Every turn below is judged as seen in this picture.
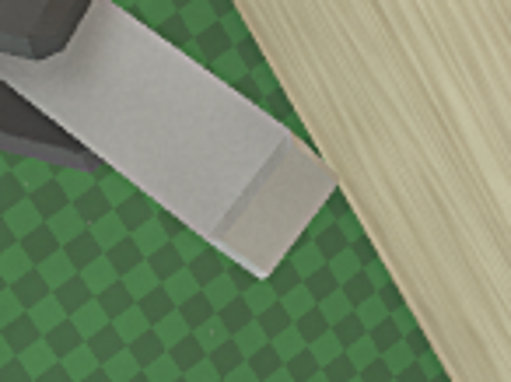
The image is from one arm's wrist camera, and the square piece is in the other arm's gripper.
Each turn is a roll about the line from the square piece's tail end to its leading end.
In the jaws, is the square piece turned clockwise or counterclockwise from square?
counterclockwise
